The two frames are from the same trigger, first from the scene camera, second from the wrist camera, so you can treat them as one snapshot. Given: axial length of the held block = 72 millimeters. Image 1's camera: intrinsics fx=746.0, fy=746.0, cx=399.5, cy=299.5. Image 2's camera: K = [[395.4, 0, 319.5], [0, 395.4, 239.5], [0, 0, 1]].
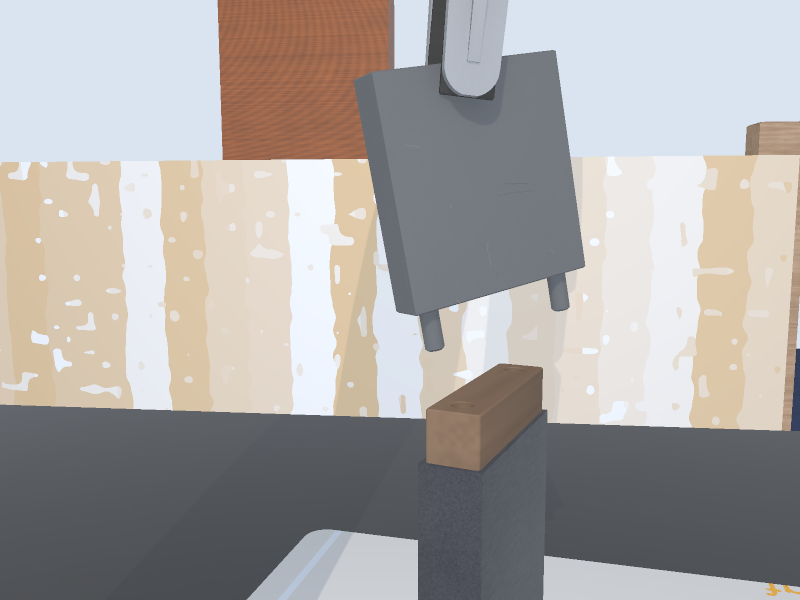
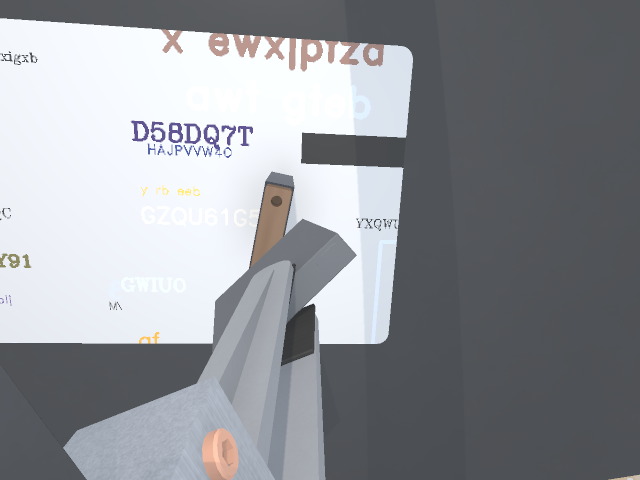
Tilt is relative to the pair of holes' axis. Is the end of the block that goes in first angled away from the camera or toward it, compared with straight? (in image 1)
away
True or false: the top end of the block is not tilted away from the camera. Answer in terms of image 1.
True
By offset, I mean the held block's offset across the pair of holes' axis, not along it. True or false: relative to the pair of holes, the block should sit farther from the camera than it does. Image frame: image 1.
False
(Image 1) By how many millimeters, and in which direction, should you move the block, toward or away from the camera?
7.8 mm toward the camera
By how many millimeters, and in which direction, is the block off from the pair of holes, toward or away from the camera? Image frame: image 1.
7.8 mm away from the camera
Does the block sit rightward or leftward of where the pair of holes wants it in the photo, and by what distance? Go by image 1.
Rightward, 2.5 mm
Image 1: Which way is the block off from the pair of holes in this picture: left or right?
right
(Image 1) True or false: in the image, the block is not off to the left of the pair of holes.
True
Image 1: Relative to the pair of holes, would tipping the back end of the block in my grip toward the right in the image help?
Yes
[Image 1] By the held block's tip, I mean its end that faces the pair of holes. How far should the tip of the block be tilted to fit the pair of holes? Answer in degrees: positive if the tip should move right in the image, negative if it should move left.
-9.7°
